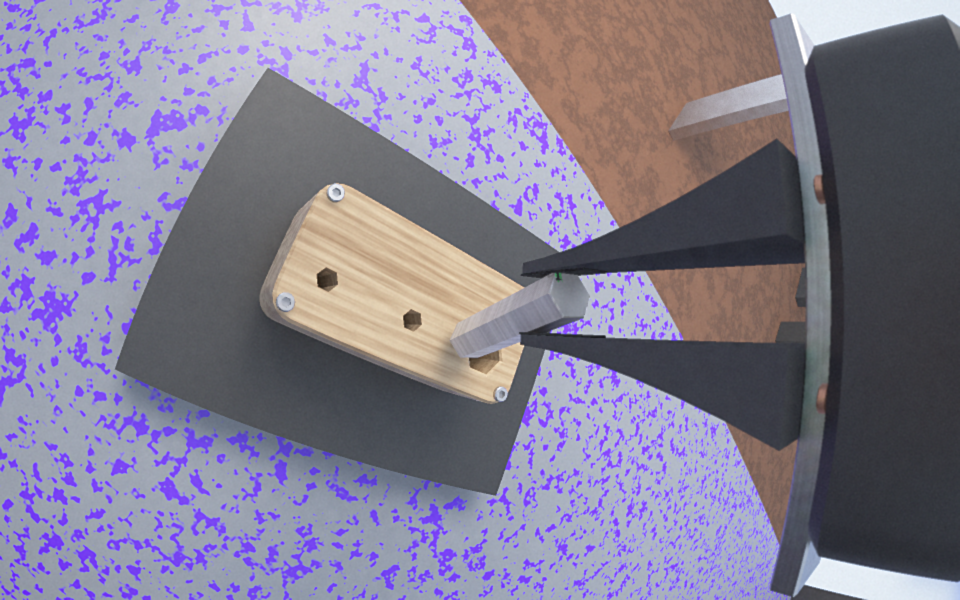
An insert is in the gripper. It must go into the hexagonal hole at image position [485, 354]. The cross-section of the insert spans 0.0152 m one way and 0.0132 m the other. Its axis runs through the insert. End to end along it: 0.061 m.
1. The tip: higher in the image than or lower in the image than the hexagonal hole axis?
Higher
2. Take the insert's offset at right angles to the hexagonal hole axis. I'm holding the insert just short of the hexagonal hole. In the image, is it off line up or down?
up
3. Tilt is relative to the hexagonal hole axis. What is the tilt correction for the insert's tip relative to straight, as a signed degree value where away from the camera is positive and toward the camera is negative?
-6°
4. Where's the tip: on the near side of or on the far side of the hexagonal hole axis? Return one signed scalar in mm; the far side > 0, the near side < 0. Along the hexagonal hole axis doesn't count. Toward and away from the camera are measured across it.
-13.6
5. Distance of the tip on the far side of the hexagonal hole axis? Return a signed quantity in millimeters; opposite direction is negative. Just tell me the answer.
-13.6
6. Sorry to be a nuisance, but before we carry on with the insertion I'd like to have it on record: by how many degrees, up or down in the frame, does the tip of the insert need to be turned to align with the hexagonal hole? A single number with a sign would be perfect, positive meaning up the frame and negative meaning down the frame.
+14°
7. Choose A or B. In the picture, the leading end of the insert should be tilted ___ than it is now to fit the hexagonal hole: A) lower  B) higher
B
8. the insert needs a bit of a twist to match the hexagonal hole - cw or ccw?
cw
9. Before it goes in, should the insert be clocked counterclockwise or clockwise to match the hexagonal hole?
clockwise
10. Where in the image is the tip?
[467, 340]
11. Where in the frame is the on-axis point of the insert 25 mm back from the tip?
[501, 325]
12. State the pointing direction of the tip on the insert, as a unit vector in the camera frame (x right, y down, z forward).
[-0.50, 0.29, 0.82]
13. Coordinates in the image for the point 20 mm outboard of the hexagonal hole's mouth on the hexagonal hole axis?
[515, 357]
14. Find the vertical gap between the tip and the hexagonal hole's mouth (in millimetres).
6.4
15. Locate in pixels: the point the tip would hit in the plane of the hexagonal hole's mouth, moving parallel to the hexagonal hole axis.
[458, 339]
